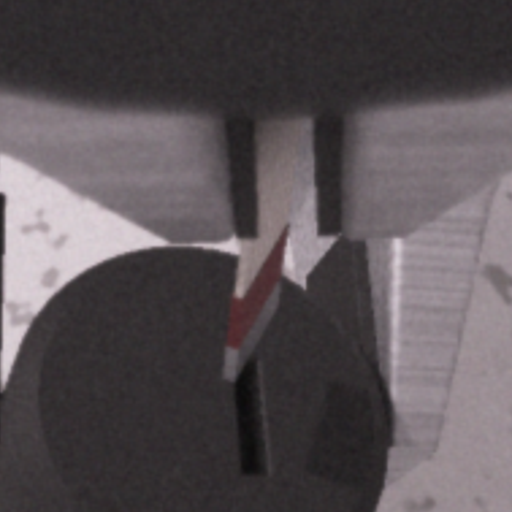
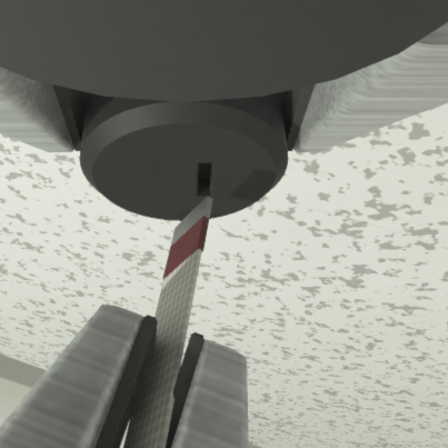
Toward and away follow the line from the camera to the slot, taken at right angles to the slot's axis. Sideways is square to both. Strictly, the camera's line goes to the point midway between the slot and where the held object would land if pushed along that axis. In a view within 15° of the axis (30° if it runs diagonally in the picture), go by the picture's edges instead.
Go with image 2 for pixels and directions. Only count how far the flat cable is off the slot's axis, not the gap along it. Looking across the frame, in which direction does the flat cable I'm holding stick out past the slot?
To the left.
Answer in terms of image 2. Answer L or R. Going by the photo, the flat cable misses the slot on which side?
L
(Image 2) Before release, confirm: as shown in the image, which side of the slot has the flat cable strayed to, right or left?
Left
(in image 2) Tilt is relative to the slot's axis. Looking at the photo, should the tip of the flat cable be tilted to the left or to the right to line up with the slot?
To the left.
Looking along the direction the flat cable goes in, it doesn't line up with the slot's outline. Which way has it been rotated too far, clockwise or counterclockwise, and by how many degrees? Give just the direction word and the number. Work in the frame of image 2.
clockwise 31
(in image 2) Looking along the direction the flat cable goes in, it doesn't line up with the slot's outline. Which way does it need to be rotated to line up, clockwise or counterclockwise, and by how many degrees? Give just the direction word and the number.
counterclockwise 31
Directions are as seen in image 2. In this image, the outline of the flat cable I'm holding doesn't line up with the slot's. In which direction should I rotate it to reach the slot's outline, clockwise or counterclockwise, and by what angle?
Counterclockwise, 31°.
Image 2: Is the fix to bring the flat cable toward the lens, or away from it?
Away from the lens, 3.3 mm.
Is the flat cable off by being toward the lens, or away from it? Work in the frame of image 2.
Toward the lens, 3.3 mm.
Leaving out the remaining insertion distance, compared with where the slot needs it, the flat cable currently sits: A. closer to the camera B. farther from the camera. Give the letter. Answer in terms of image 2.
A
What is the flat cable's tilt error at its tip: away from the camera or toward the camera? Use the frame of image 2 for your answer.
The tip is off by 15° away from the camera.
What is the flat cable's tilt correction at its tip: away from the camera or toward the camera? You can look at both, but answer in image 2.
The tip needs 15° toward the camera.
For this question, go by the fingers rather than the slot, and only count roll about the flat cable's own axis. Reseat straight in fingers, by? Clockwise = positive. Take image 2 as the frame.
-23°
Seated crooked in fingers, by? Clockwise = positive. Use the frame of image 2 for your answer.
+23°
